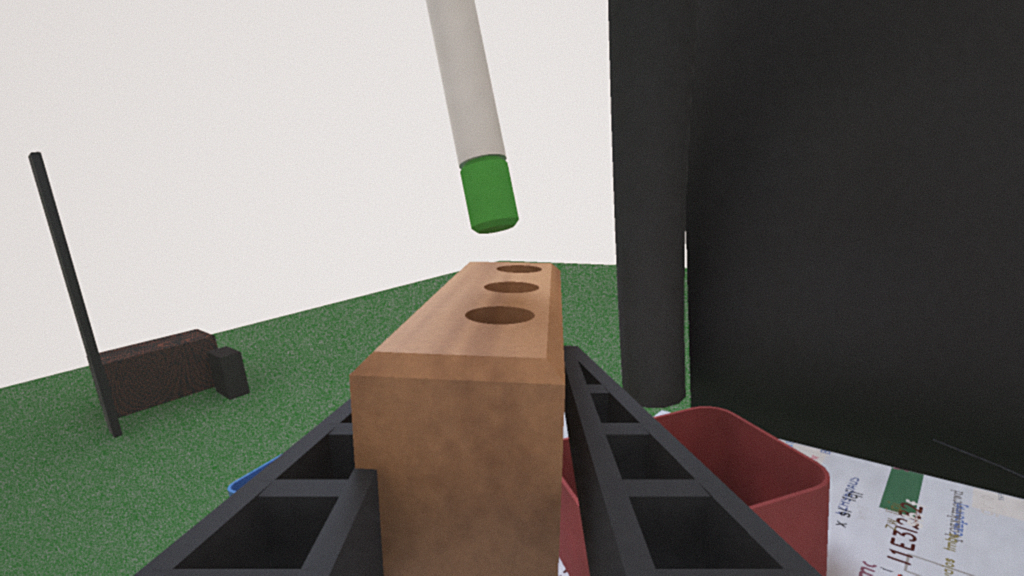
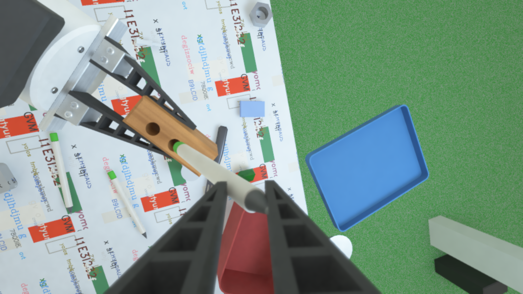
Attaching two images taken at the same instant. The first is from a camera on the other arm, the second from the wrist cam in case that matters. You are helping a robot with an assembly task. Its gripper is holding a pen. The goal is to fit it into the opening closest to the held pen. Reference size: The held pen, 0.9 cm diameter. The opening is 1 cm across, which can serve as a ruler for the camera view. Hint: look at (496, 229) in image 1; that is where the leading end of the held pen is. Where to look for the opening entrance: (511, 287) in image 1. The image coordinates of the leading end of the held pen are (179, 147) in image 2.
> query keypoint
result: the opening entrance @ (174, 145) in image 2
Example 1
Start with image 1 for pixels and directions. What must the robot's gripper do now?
Swing the pen's back end 11.8° right and 15.0° closer to the camera, pivoting on its leading end. Shift the pen 2.8 mm right and 3.5 mm closer to the camera. Then guide it straight in.
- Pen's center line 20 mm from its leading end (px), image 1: (474, 123)
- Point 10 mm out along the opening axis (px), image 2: (172, 148)
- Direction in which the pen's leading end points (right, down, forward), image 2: [-0.50, -0.17, 0.85]
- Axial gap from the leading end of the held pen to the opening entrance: 10.0 mm
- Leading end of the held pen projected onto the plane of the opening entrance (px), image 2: (180, 144)
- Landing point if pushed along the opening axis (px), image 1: (496, 283)

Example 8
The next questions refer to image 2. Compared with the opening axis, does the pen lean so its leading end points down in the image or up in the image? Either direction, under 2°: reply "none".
none
